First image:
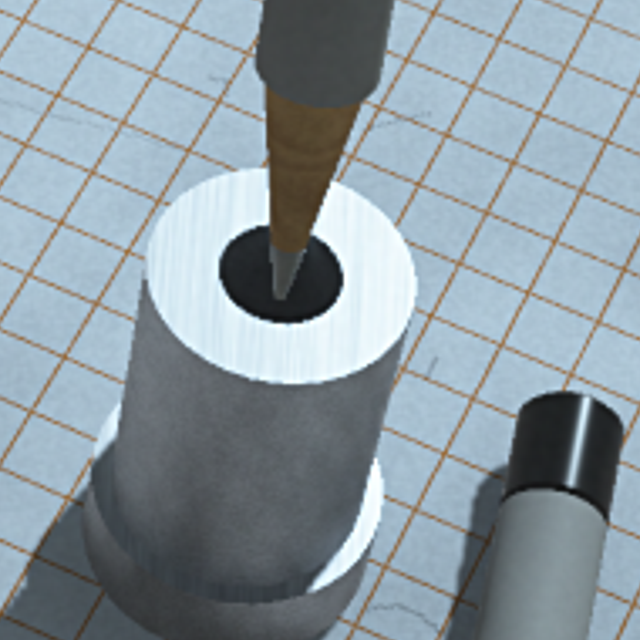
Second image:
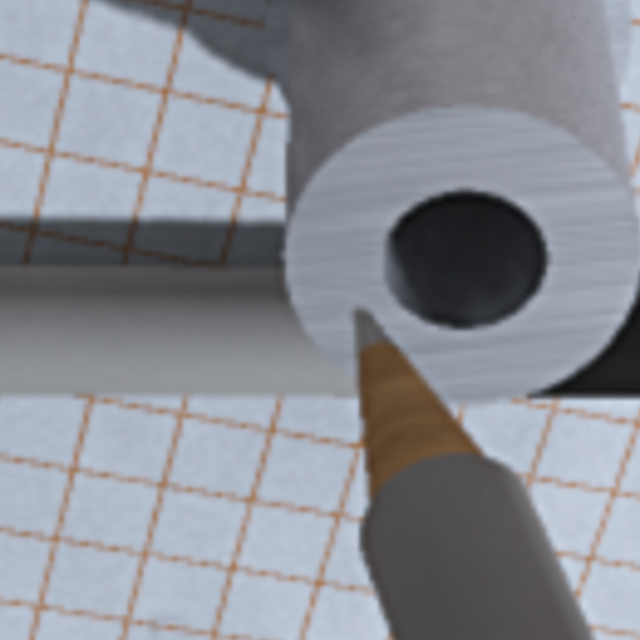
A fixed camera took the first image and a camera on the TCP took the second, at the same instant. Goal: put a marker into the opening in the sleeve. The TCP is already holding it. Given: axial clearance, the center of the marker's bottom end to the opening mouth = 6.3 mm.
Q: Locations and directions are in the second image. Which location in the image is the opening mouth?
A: (465, 260)
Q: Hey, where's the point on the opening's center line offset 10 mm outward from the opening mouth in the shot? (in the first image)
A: (294, 208)
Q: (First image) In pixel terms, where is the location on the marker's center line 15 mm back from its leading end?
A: (300, 170)
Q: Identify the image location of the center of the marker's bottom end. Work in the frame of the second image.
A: (360, 313)
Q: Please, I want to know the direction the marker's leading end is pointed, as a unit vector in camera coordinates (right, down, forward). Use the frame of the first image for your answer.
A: [-0.07, 0.75, 0.66]
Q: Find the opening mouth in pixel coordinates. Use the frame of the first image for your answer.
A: (281, 273)
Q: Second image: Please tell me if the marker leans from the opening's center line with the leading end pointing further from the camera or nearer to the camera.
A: further
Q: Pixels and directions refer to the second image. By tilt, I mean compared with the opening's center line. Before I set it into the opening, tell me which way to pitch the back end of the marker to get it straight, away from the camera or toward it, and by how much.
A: Away from the camera by 2°
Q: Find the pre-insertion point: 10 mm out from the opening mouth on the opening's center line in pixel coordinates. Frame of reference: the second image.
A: (470, 337)
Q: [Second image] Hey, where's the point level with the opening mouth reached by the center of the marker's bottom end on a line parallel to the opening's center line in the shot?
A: (359, 265)
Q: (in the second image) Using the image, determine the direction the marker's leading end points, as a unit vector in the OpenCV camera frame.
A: [-0.35, -0.50, 0.79]
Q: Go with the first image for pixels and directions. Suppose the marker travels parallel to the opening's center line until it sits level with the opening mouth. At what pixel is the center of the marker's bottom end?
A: (271, 336)
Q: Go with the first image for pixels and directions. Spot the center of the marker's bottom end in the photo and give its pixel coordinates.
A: (279, 295)
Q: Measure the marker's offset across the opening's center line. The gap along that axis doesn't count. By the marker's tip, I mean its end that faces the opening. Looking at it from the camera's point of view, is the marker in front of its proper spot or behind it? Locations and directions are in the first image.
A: front
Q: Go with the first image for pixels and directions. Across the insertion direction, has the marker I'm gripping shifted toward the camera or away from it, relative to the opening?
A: It has shifted toward the camera.
